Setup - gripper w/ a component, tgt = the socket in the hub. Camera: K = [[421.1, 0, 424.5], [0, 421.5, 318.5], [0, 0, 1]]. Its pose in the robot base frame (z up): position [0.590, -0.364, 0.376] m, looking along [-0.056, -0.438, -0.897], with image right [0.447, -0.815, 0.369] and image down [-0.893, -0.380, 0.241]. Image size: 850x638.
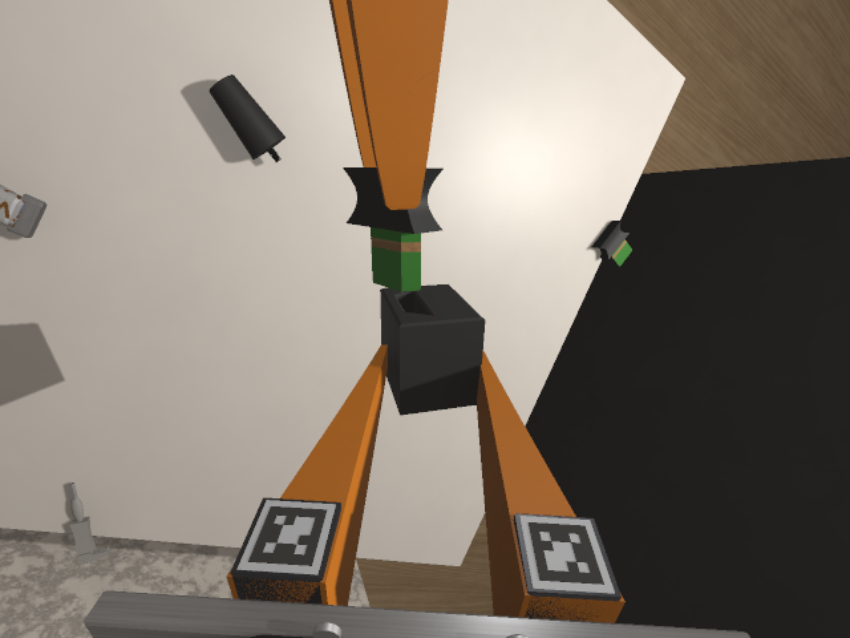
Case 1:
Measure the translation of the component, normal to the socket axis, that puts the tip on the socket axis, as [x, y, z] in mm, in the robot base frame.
[3.5, -6.2, 1.0]

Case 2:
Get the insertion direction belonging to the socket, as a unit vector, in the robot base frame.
[-0.86, -0.50, -0.12]

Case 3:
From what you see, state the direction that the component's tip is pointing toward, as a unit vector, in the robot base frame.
[-0.86, -0.50, -0.07]

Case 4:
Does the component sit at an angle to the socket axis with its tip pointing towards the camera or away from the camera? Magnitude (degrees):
Towards, 3 degrees

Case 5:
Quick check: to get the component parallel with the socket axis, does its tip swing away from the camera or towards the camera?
Away

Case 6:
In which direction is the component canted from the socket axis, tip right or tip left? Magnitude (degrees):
Right, 1 degree

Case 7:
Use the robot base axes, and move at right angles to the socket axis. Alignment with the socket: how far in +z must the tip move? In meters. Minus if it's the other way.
0.0010

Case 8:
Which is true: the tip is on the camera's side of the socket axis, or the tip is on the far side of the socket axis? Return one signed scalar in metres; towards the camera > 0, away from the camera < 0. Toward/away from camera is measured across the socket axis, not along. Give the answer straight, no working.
0.0013

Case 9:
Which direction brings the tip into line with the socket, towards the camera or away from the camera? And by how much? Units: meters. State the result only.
Away, 0.0013 m

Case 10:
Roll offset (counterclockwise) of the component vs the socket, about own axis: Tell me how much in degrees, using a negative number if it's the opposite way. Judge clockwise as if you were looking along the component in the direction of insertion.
29

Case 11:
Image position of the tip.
(392, 285)

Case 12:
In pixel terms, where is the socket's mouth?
(411, 302)

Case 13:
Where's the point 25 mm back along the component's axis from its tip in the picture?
(391, 218)

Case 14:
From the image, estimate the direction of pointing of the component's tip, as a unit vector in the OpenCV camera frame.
[0.00, 0.94, 0.33]

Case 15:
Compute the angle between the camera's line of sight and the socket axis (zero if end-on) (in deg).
70 degrees

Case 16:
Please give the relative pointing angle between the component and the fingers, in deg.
3 degrees

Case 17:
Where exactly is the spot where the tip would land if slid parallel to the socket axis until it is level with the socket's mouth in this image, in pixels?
(393, 303)

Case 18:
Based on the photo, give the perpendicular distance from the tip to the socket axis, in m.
0.0071 m
